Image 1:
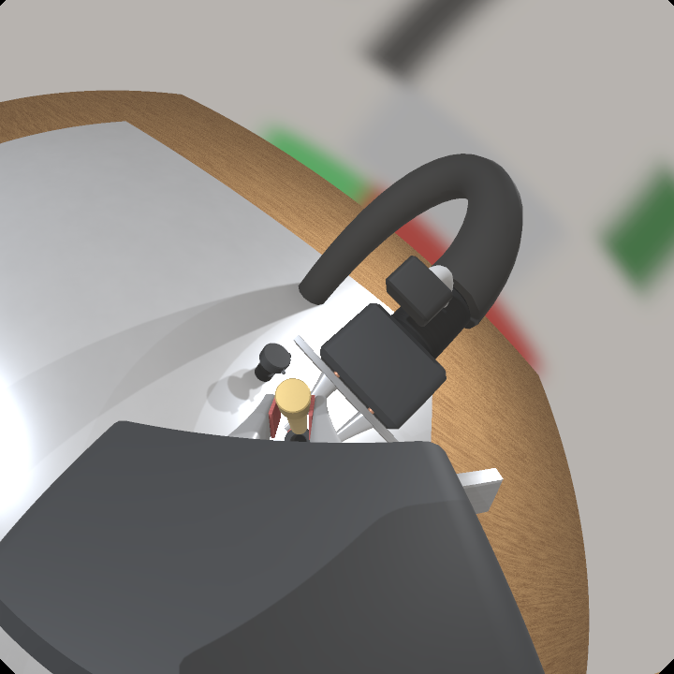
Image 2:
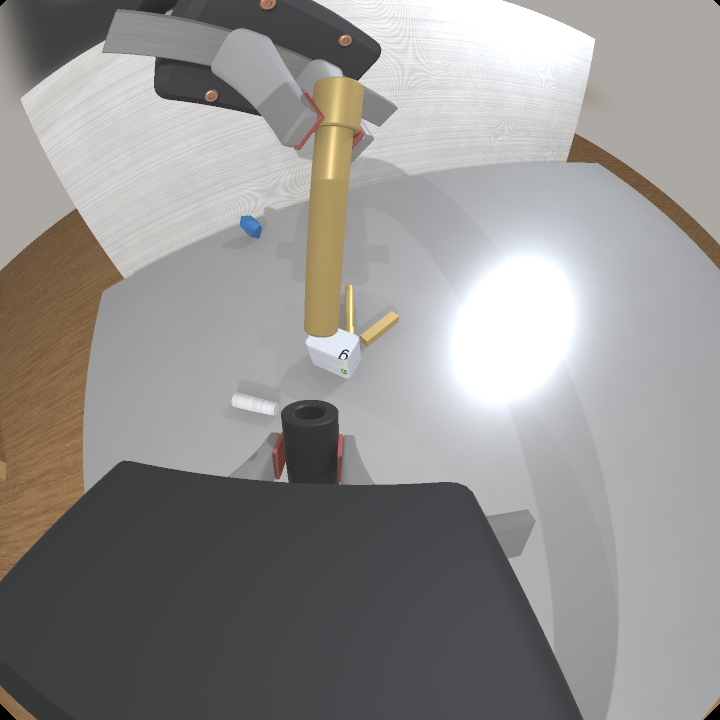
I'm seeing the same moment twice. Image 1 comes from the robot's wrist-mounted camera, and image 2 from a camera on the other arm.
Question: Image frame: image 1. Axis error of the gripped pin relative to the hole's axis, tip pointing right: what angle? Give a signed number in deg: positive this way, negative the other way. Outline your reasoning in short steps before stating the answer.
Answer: Tip at (298, 426)
50 mm back along its center line: (295, 407)
If it were straight, that would be at (285, 424)
The difference has a component of 8.7 px right
At about 2.37 px/mm, that's 8.7 / 2.37 = 3.7 mm
Its rear end leans asin(3.7 / 50) = 4° that way, so its tip points left
=> -4
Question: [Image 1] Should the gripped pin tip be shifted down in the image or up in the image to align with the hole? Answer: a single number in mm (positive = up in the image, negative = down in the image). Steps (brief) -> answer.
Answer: Tip at (298, 426), hole at (298, 442)
Gap along the axis ≈ 30.6 mm
Pushed straight in, it lands at (303, 426)
Its miss has a component of 15.5 px up in the image
Scale that way ≈ 1.44 px/mm
Offset = 15.5 / 1.44 = 10.8 mm
=> -10.8
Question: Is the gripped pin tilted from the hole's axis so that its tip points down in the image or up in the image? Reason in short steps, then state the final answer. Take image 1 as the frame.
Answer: Tip at (298, 426)
50 mm back along its center line: (295, 407)
If it were straight, that would be at (285, 424)
The difference has a component of 17.7 px up in the image
At about 2.36 px/mm, that's 17.7 / 2.36 = 7.5 mm
Its rear end leans asin(7.5 / 50) = 9° that way, so its tip points down in the image
=> Down
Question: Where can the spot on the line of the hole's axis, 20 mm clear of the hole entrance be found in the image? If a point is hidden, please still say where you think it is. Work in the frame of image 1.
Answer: (295, 443)
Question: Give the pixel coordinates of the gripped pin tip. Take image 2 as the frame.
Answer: (321, 332)
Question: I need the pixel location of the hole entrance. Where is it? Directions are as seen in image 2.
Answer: (309, 411)
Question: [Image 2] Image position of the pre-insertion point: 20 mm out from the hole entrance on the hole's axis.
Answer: (307, 357)
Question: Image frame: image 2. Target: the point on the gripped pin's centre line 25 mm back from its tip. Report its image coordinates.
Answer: (325, 245)
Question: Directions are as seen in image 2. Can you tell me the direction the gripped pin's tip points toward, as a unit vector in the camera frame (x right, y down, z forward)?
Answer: [-0.08, 0.90, 0.43]
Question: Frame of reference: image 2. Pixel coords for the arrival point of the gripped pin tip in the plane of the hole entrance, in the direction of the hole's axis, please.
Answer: (323, 425)
